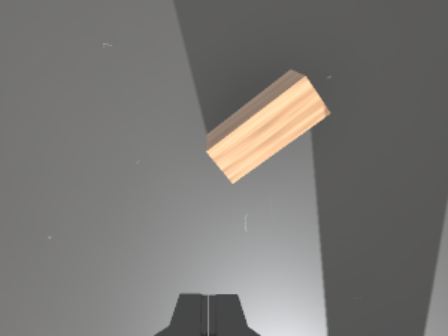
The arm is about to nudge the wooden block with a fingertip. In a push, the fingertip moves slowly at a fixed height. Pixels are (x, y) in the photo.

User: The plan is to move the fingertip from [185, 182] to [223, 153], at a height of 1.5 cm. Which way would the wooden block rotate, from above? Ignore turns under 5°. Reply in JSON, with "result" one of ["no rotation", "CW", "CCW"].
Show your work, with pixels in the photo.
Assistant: In the photo, it goes mostly right.
The center of mass is at [262, 125].
The push's line passes through the center of mass.
Pushing right, through the center of mass, slides it with almost no turn.
Answer: {"result": "no rotation"}
